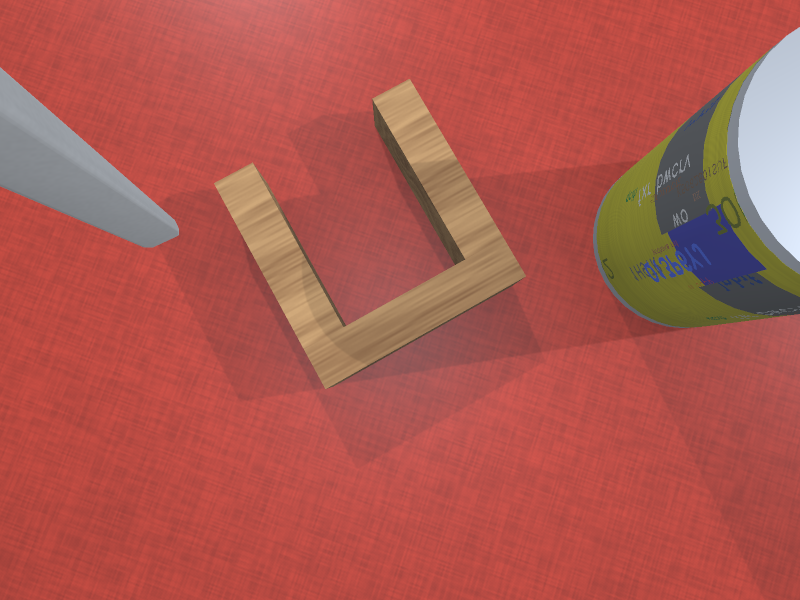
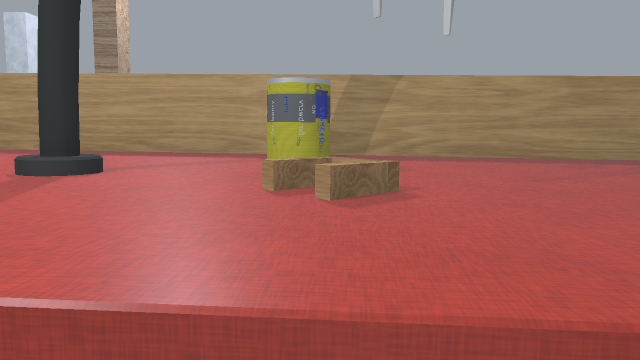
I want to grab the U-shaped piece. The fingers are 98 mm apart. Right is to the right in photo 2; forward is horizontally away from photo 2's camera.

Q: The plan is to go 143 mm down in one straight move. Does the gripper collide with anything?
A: Yes.
